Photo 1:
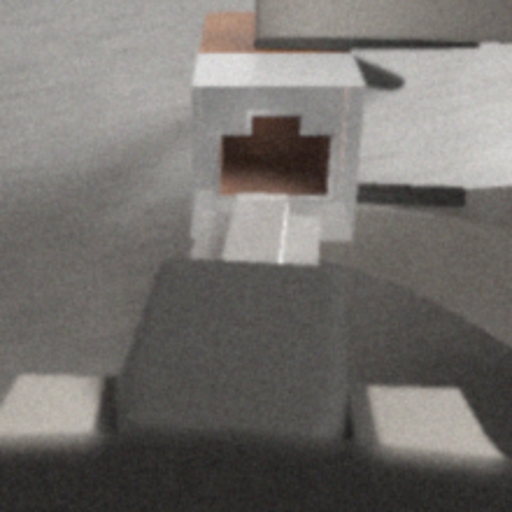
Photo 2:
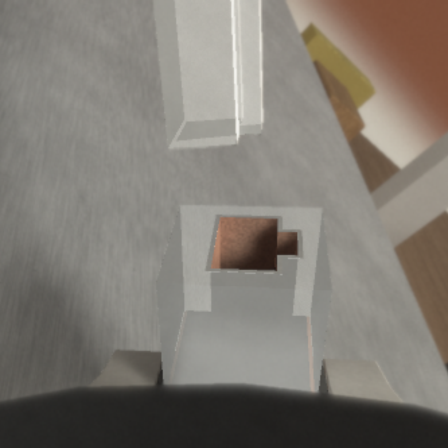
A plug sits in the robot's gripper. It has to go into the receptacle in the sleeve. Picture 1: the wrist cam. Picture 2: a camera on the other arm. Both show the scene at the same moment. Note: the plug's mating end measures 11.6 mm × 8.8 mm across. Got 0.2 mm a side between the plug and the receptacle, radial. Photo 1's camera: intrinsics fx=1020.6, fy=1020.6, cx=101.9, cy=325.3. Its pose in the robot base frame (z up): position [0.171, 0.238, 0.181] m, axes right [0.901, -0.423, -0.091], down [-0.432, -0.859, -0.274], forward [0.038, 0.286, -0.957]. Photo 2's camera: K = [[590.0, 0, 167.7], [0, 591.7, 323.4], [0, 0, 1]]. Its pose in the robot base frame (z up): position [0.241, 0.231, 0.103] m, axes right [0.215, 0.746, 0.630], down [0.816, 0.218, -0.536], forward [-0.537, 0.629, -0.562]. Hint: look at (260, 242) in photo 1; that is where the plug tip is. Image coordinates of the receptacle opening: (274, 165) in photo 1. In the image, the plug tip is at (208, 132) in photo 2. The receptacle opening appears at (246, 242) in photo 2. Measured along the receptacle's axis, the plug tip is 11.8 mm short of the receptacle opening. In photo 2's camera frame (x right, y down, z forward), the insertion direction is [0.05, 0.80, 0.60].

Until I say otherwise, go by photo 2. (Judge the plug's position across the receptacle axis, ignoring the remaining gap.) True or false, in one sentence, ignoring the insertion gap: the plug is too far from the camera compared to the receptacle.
True, it is too far from the camera.

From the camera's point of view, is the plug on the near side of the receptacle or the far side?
The far side.

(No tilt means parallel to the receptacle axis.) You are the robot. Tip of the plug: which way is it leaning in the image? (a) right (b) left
a

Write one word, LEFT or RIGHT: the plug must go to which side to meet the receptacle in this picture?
RIGHT

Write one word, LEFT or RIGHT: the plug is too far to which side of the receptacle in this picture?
LEFT

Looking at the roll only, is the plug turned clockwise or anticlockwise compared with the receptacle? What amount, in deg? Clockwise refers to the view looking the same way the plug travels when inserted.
0 degrees

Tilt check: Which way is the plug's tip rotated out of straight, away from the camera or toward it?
The tip is rotated 5° toward the camera.

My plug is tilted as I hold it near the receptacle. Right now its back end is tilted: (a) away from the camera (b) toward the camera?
a
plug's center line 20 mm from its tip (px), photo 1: (243, 344)
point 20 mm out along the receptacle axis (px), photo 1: (279, 233)
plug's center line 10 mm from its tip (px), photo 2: (201, 25)
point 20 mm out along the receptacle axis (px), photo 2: (252, 50)
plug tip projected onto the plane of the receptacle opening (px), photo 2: (209, 234)
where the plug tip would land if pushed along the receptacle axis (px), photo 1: (259, 202)

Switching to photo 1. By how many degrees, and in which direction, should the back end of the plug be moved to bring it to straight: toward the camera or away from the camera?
3°, toward the camera

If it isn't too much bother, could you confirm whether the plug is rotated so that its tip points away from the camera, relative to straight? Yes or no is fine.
No
